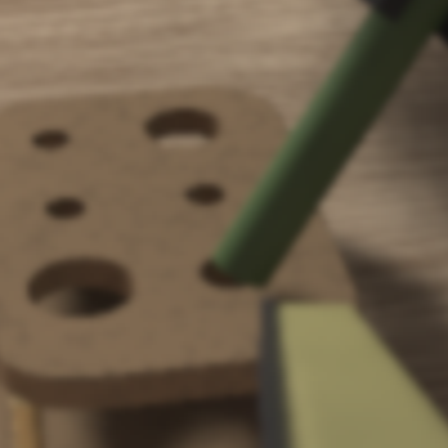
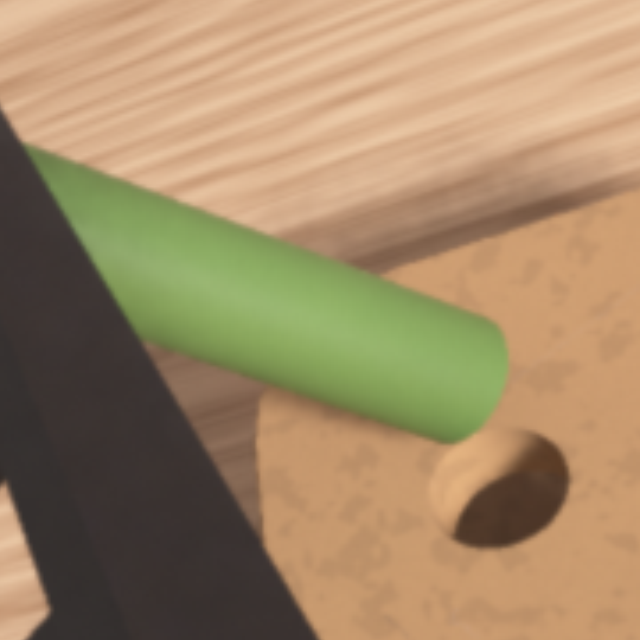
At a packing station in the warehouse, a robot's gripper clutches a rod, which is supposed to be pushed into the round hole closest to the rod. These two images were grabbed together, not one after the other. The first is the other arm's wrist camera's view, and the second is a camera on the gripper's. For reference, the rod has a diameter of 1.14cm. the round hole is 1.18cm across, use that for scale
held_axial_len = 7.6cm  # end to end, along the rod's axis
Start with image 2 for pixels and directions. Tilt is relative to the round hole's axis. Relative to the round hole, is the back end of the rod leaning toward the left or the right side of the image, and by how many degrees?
Toward the left side, 32 degrees
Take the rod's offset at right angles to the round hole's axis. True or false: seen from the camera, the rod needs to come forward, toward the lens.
True
